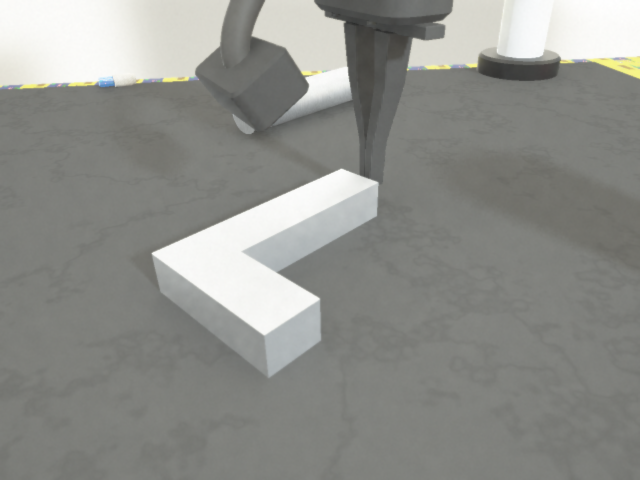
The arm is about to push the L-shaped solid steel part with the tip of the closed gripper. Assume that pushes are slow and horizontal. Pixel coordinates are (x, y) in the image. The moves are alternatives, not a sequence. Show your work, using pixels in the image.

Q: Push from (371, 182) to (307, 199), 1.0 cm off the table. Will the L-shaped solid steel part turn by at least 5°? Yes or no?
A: Center of mass: (273, 250)
Looking along the push, its line passes 4.1 cm right of the center of mass.
Pushing on the right turns it counterclockwise.
Answer: Yes

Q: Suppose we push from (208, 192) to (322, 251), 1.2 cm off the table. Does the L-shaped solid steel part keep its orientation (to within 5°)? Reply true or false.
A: Center of mass: (273, 250)
Looking along the push, its line passes 1.4 cm left of the center of mass.
Pushing on the left turns it clockwise.
Answer: false

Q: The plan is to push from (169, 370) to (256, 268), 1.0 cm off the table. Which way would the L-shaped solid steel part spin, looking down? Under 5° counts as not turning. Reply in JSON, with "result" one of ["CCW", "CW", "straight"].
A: Center of mass: (273, 250)
Looking along the push, its line passes 0.1 cm left of the center of mass.
That leaves almost no lever to turn it.
Answer: {"result": "straight"}
